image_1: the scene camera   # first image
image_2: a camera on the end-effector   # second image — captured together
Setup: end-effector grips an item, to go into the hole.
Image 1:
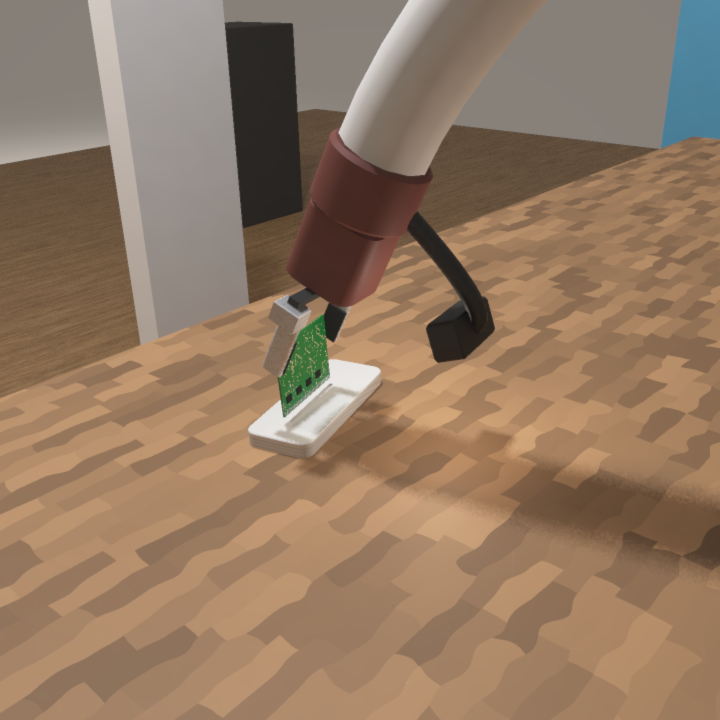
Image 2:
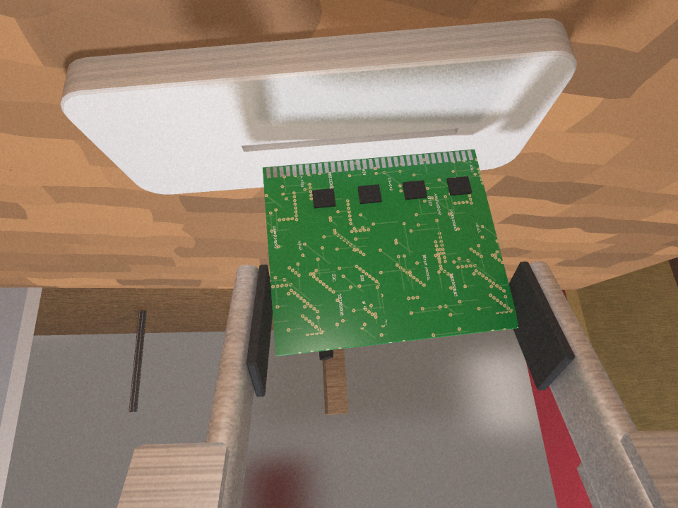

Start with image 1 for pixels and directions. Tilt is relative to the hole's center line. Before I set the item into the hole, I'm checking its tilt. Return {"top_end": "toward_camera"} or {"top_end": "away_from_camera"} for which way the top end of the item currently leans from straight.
{"top_end": "toward_camera"}
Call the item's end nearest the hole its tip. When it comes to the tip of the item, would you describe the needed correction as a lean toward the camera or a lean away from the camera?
Toward
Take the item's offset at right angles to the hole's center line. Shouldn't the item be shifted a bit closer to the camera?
No
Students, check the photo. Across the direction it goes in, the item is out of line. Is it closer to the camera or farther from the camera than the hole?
Closer
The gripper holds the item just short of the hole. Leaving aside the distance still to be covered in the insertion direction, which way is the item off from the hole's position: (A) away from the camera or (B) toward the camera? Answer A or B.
B
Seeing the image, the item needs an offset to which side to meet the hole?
The right
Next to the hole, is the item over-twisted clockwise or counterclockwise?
clockwise
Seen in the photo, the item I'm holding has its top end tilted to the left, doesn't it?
Yes
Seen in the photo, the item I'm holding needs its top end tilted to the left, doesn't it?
No
